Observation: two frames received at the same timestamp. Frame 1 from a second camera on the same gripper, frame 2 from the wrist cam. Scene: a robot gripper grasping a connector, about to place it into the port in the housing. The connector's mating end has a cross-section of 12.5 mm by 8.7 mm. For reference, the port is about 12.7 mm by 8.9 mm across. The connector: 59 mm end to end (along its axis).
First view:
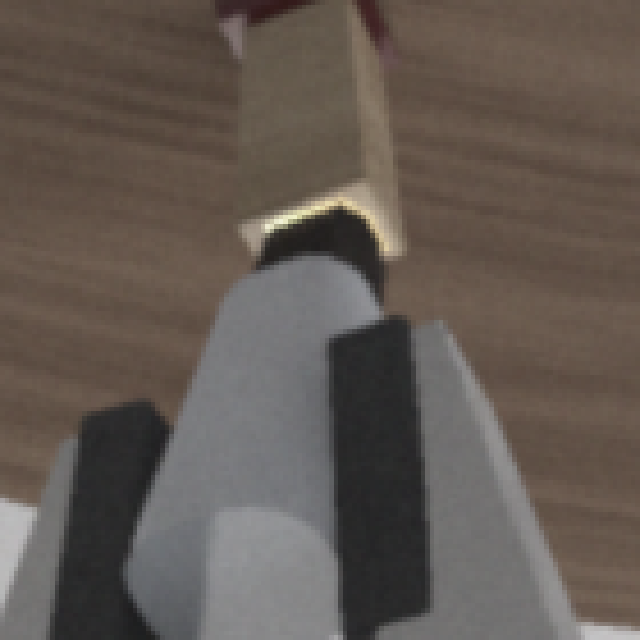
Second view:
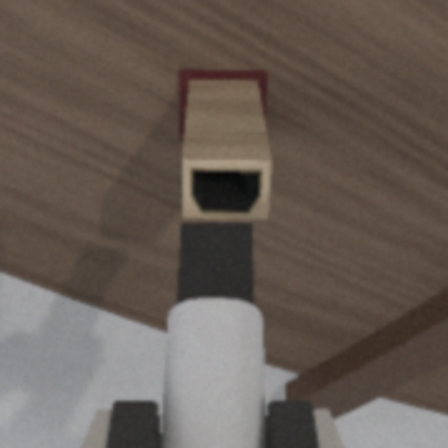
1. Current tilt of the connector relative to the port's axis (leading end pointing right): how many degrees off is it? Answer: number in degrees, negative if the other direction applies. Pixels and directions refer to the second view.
1.3
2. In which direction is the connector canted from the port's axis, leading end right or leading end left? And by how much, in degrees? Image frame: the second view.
right, 1.3°
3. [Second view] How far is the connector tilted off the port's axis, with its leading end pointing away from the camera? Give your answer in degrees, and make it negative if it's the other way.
-17.9
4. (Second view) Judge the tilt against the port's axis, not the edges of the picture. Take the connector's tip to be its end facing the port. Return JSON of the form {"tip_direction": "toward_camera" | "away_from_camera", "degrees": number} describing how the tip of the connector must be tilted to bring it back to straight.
{"tip_direction": "away_from_camera", "degrees": 17.9}
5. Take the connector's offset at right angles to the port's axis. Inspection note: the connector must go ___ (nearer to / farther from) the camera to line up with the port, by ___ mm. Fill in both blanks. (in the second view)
Nearer to, 4.9 mm
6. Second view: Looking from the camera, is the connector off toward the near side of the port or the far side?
Far side
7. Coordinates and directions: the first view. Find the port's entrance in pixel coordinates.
(320, 240)
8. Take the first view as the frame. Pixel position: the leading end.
(318, 251)
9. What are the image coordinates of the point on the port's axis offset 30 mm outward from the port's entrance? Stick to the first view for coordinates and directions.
(328, 430)
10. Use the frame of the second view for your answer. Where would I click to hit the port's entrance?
(226, 191)
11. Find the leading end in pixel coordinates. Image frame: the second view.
(216, 237)
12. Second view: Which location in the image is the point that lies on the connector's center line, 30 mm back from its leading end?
(214, 385)
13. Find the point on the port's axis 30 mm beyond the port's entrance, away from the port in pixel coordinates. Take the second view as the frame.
(229, 286)
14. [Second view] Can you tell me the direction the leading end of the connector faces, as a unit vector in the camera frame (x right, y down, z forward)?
[0.02, -0.68, 0.73]
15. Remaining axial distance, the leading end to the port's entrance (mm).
8.2 mm
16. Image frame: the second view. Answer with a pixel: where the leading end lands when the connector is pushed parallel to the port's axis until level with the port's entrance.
(216, 214)
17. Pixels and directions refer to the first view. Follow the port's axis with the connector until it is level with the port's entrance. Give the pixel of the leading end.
(317, 205)
